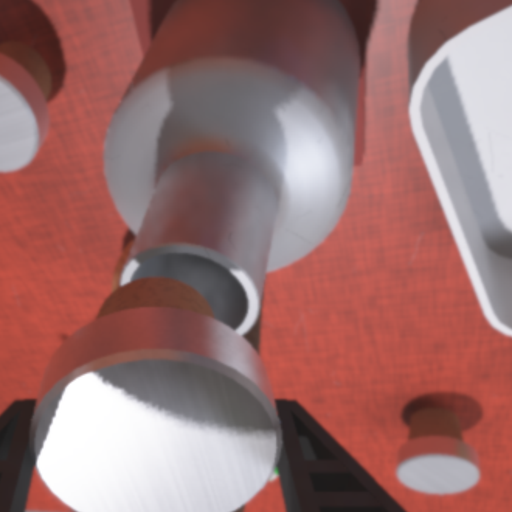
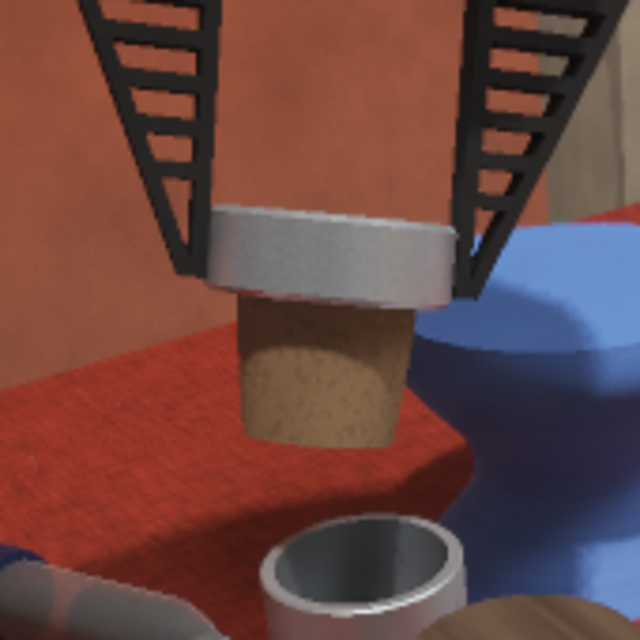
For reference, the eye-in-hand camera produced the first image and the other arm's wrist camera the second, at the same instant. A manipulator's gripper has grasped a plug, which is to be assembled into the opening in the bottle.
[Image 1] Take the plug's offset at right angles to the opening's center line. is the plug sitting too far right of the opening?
no

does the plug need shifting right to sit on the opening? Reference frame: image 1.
yes

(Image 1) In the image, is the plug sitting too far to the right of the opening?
No

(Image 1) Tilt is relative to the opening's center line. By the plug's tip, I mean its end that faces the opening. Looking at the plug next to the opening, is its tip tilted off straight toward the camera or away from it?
Its tip is tilted off away from the camera.

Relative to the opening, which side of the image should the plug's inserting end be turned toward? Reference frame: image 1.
Right

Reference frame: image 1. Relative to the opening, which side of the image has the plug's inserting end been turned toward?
Left

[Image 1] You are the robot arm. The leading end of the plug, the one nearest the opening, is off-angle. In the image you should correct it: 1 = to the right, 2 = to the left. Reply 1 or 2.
1

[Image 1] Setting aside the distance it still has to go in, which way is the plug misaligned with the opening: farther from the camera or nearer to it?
Nearer
